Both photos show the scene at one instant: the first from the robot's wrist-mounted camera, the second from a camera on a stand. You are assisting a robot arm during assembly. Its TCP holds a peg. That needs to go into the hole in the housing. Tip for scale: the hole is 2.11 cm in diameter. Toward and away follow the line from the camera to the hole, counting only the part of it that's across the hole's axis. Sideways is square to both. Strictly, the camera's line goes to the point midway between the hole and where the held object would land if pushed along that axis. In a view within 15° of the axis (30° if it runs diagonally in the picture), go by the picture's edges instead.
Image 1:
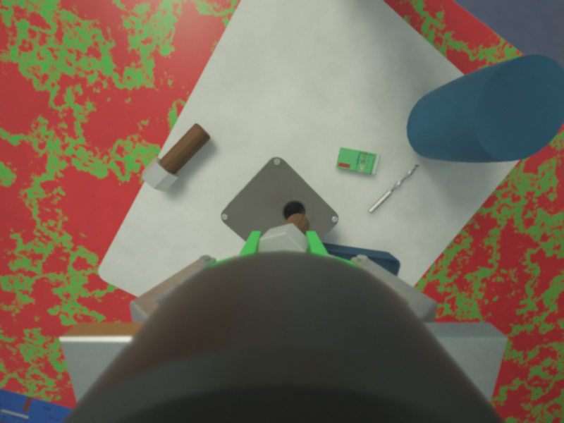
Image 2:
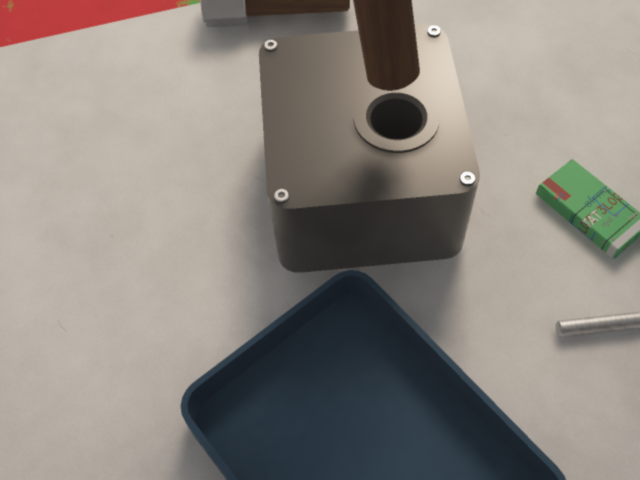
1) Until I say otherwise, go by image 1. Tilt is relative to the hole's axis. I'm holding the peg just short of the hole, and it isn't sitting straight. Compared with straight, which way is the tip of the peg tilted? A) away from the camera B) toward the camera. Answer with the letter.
A

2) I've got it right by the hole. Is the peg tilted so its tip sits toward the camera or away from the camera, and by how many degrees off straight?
Tip away from the camera, 9°

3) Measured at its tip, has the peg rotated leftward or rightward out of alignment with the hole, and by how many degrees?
Rightward, 12°

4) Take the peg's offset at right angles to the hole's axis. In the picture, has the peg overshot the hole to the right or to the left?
It has overshot to the left.

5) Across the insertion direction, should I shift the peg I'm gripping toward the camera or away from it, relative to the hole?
I should shift it toward the camera.

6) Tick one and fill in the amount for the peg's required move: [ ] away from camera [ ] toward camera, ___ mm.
Toward camera, 3.4 mm

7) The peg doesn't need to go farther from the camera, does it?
No, it doesn't.
